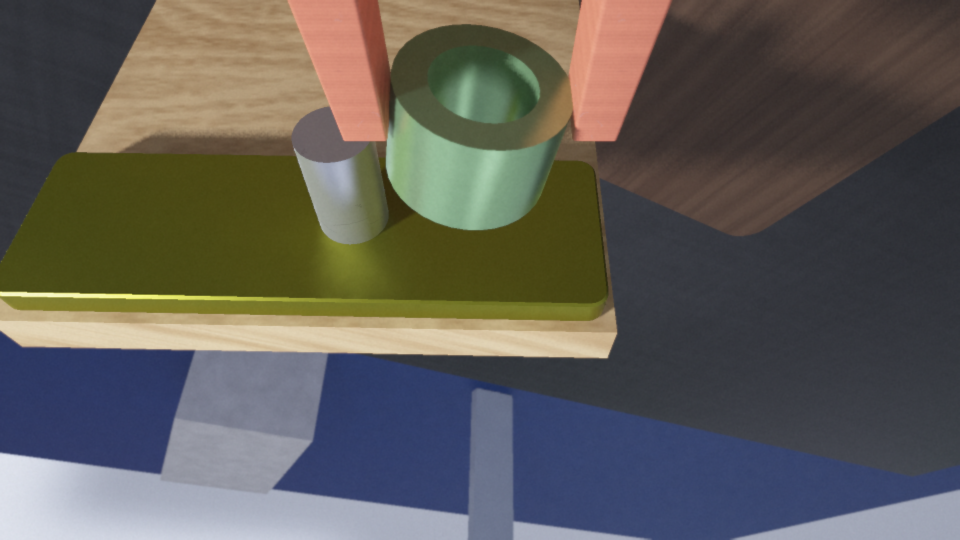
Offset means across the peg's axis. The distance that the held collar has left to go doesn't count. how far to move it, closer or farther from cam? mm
farther, 19.9 mm
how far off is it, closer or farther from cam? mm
closer, 19.9 mm
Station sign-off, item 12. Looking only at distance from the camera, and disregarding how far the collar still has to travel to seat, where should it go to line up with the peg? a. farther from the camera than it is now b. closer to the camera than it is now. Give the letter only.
a
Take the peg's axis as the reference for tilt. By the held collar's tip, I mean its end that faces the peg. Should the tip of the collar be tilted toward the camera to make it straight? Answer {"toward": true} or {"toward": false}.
{"toward": true}
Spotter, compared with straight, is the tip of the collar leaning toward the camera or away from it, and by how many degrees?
Away from the camera, 2°
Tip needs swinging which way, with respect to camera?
Toward the camera.
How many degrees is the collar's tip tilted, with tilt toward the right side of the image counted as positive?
-9°
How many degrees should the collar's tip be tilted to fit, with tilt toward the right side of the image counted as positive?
9°
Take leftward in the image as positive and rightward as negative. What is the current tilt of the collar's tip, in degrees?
9°
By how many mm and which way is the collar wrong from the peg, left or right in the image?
20.8 mm right
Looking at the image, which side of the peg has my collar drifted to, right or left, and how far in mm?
Right, 20.8 mm
